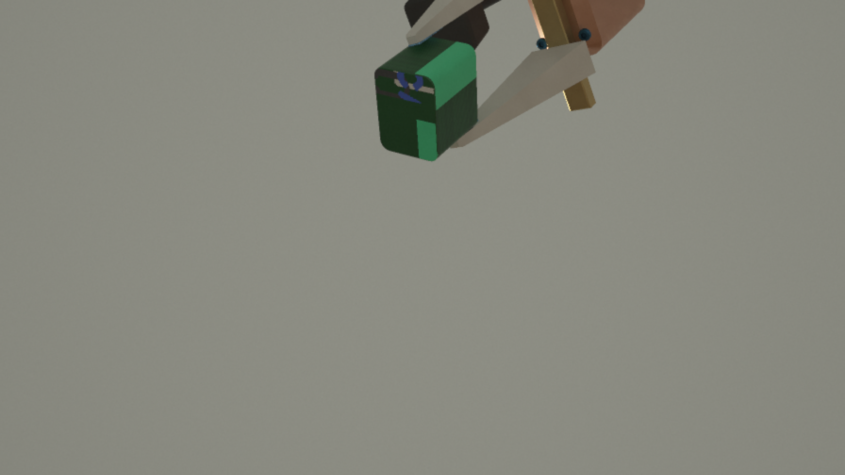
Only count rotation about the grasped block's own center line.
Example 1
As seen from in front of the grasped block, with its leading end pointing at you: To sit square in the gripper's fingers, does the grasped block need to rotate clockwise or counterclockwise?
Counterclockwise
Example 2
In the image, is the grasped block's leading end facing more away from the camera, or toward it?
Toward
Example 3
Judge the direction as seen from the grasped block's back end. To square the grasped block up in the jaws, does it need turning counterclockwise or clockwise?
Clockwise
